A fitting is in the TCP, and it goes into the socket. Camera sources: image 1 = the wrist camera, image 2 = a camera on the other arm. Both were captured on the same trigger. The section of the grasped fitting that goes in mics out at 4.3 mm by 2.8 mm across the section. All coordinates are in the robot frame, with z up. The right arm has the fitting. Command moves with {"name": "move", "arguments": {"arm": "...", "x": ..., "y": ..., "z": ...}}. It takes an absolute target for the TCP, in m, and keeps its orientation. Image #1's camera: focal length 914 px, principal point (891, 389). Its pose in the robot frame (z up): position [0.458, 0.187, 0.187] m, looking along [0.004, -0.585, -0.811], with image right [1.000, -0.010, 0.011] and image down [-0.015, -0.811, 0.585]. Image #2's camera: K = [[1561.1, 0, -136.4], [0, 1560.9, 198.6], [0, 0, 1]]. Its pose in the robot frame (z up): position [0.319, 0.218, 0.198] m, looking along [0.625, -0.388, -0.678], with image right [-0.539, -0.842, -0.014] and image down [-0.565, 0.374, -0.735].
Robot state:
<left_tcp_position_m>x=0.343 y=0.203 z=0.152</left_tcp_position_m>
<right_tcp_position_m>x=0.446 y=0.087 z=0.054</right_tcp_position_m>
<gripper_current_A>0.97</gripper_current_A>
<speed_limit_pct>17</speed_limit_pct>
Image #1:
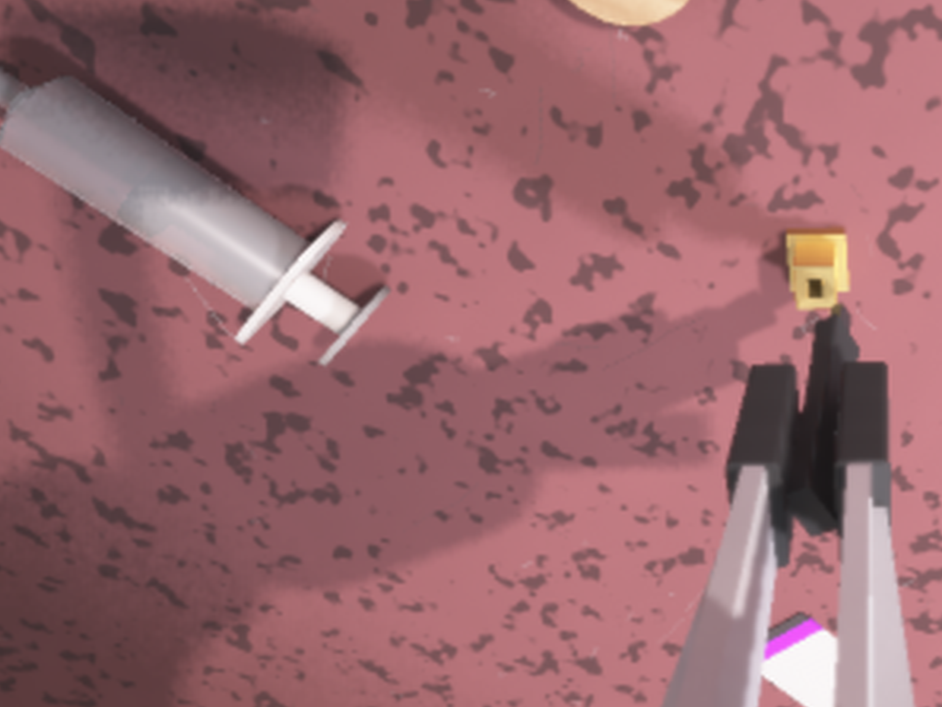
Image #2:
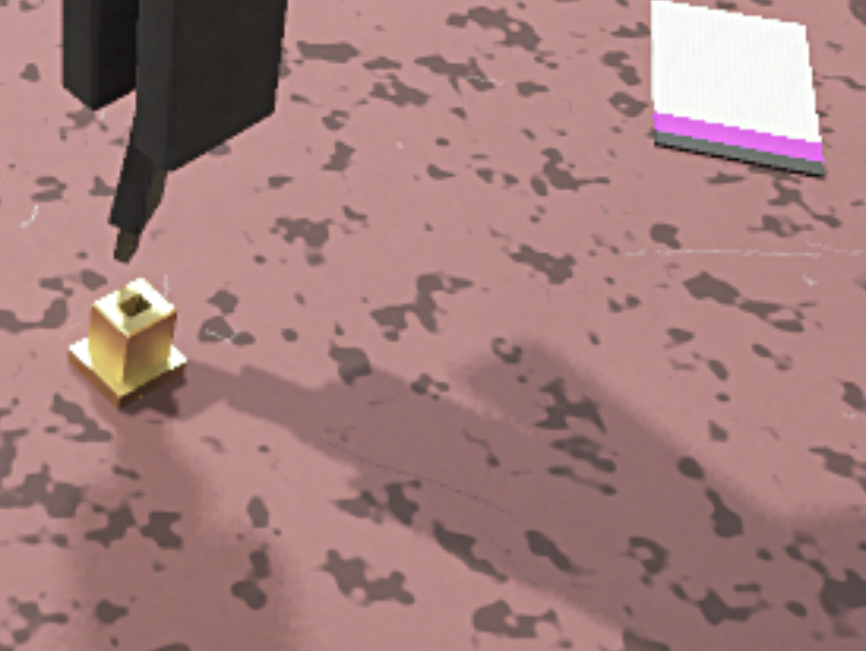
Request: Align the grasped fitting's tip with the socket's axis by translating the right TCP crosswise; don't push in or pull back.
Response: {"name": "move", "arguments": {"arm": "right", "x": 0.440, "y": 0.089, "z": 0.054}}

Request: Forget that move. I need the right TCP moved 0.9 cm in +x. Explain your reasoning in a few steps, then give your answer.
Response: Now at x=0.446 y=0.087 z=0.054
Move by x=0.009 y=0.000 z=0.000
x: 0.446 + 0.009 = 0.455
y: 0.087 + 0.000 = 0.087
z: 0.054 + 0.000 = 0.054
Answer: {"name": "move", "arguments": {"arm": "right", "x": 0.455, "y": 0.087, "z": 0.054}}
